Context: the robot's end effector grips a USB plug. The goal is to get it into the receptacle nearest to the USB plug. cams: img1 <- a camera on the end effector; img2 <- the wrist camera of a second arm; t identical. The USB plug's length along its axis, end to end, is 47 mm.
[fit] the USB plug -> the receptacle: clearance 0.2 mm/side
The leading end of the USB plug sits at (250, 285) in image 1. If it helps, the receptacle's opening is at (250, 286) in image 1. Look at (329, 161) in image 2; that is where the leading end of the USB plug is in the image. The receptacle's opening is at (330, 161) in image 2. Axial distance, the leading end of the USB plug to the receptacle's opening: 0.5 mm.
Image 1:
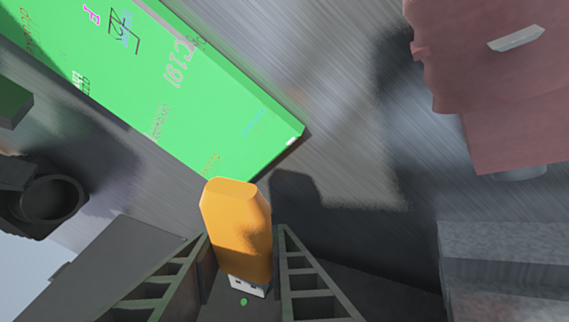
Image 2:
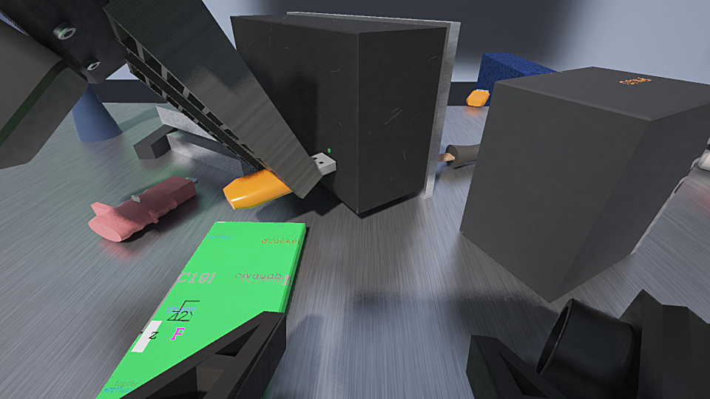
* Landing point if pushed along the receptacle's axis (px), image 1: (250, 286)

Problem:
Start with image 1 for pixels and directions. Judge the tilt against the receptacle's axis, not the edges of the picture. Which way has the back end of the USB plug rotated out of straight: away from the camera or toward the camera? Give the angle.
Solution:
Away from the camera, 4°

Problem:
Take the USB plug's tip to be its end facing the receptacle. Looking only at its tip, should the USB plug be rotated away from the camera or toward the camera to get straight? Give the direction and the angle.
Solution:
Away from the camera, 4°
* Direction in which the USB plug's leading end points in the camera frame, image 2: [0.80, -0.38, 0.46]
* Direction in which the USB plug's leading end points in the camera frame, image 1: [0.00, 0.79, 0.62]
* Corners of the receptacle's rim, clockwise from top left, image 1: (237, 273), (270, 284), (264, 299), (230, 287)

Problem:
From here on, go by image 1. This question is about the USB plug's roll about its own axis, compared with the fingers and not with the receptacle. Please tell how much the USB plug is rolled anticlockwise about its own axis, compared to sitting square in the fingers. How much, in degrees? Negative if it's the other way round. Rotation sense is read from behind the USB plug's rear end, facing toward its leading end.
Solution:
-21

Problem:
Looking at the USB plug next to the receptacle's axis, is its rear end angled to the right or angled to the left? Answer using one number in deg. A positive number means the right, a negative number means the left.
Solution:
0
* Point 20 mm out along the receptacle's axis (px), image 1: (245, 258)
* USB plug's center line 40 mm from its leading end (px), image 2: (244, 192)
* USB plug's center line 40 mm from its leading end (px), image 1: (234, 207)
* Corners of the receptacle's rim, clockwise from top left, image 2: (323, 151), (337, 161), (337, 171), (323, 160)
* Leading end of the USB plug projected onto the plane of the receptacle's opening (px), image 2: (330, 160)

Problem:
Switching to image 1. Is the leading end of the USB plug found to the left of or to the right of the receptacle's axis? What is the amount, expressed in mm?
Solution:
0 mm
